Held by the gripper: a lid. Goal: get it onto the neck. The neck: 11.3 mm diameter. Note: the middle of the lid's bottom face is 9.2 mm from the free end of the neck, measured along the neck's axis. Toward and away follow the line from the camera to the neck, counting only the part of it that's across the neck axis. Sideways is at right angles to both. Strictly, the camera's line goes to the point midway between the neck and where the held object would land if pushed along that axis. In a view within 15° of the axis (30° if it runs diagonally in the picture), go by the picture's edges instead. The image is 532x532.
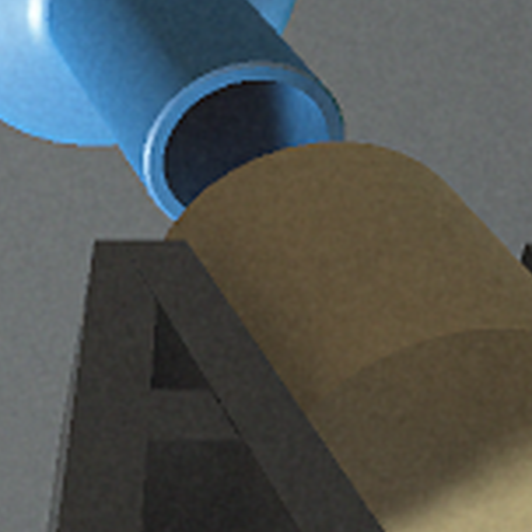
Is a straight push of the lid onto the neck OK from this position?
No. Shift the lid 1.5 mm right and 1.8 mm toward the camera. Then guide it straight on.
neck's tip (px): [245, 152]
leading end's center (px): [306, 280]
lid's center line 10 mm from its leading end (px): [395, 401]
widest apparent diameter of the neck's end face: 208 px
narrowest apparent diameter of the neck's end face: 166 px
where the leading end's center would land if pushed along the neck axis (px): [238, 188]
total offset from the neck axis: 2.3 mm
